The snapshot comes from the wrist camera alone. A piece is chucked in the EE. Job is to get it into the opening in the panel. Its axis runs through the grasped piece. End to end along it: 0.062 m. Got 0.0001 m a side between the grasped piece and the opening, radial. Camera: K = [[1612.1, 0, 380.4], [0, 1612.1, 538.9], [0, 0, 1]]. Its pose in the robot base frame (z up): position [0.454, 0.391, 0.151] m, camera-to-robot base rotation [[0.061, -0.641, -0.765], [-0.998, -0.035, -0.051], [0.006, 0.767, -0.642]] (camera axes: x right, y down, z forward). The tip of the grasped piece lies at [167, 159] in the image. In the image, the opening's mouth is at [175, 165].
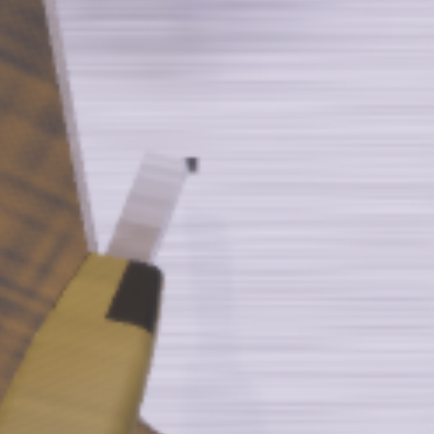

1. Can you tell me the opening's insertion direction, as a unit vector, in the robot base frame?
[0.00, 0.00, -1.00]
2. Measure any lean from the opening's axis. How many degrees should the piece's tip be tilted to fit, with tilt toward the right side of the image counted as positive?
-12°
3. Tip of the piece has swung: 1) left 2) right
2
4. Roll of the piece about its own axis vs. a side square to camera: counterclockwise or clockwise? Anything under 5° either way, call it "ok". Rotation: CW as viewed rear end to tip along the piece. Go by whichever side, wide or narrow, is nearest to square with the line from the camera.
counterclockwise
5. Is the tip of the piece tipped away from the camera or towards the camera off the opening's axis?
towards
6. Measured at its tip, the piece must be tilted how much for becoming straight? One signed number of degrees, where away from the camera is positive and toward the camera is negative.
+18°
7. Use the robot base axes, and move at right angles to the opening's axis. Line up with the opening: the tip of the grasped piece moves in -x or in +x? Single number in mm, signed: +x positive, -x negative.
-6
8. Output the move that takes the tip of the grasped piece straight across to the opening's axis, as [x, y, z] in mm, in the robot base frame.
[-5.7, 0.0, 0.0]
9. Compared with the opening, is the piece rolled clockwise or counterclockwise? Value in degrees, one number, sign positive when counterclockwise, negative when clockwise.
-1
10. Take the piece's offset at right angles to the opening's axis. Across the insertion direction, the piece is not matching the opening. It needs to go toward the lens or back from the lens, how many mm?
Back from the lens, 6 mm.
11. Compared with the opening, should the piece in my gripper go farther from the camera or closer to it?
It should go farther from the camera.
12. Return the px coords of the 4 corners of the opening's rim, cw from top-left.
[152, 157], [196, 157], [198, 172], [154, 173]
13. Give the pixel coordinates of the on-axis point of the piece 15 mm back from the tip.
[111, 305]
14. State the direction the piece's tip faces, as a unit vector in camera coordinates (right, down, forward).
[0.25, -0.88, 0.40]
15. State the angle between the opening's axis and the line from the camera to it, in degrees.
38
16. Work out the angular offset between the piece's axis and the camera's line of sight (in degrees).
56
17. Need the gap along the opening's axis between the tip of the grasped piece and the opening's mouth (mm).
7
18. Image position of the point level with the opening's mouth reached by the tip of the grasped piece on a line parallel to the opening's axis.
[173, 112]
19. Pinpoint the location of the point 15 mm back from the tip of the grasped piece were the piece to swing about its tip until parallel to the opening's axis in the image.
[152, 276]
